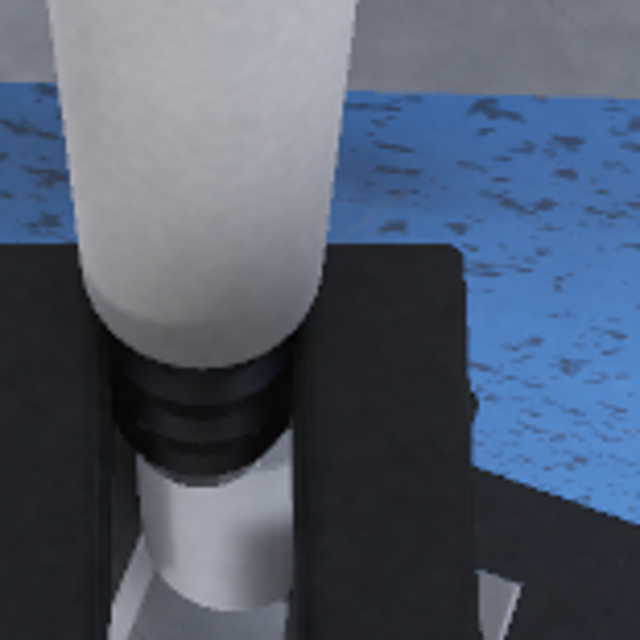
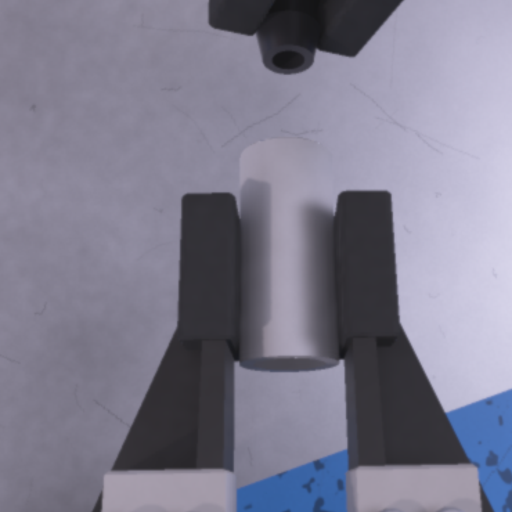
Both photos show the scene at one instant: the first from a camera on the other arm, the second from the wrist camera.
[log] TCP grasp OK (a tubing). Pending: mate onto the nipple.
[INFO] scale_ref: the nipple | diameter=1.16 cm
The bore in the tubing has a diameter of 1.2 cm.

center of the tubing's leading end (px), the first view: [242, 364]
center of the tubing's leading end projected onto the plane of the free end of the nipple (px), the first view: [246, 287]
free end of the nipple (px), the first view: [202, 421]
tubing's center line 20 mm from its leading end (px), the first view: [238, 456]
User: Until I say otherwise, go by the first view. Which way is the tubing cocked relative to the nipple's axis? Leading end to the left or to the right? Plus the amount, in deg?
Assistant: 0.0°
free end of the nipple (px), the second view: [288, 60]
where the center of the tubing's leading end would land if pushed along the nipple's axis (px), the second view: [284, 90]
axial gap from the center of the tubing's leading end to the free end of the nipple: 13.8 mm
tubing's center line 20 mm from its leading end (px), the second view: [287, 263]
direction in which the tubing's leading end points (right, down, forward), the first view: [0.00, -0.35, -0.94]
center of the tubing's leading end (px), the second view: [286, 157]
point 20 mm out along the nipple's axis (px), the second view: [290, 165]
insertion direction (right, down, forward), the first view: [0.00, -0.35, -0.94]
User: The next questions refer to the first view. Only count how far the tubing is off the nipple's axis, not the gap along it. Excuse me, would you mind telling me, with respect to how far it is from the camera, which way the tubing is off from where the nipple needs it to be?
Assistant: Too far from the camera
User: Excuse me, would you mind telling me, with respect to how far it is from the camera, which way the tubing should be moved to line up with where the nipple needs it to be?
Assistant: Nearer the camera
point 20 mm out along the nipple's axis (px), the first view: [202, 515]
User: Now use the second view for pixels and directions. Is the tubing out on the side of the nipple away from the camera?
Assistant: Yes
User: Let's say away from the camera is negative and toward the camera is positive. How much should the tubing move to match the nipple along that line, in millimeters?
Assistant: +9.8 mm
